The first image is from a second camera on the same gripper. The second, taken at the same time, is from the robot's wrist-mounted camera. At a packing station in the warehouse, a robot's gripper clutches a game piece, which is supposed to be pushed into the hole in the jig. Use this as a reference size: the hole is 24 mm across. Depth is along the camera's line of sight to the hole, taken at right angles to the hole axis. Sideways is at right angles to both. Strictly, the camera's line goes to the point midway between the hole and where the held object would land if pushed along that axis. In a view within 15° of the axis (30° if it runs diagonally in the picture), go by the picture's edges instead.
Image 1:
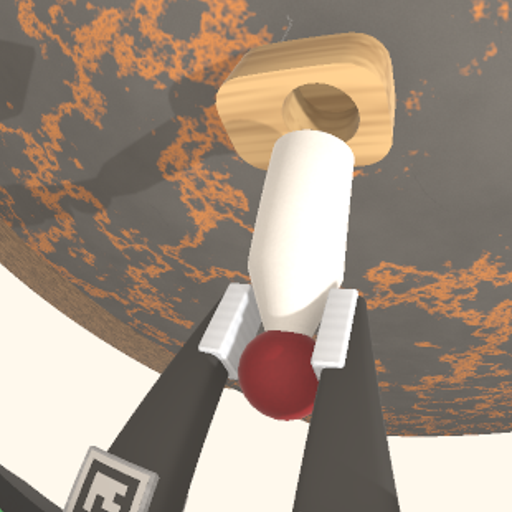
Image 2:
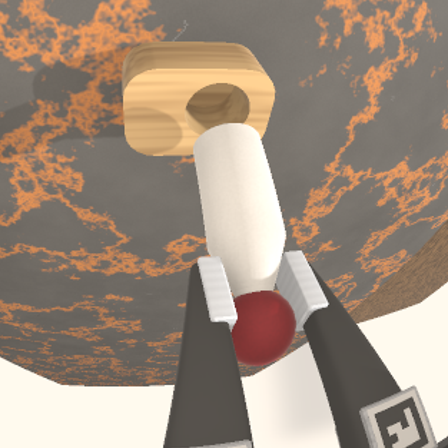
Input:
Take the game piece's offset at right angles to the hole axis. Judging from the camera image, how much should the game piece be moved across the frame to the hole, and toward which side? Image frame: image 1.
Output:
2 mm toward the left

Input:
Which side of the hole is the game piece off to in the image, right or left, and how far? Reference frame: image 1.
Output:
Right, 2 mm

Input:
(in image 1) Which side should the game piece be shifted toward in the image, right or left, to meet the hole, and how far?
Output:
Left, 2 mm

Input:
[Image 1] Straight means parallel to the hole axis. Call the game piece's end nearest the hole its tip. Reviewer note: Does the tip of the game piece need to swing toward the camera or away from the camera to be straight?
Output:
The tip needs to swing 9° away from the camera.

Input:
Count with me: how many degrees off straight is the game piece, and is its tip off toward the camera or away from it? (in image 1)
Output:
9 degrees, toward the camera.

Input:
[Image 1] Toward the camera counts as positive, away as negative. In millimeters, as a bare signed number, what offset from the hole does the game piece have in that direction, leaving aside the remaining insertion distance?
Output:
-3

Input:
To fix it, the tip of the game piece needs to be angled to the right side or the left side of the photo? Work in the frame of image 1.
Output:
It needs to be angled to the right side.

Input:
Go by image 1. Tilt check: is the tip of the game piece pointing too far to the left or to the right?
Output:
left

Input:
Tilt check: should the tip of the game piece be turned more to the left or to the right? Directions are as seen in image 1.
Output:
right
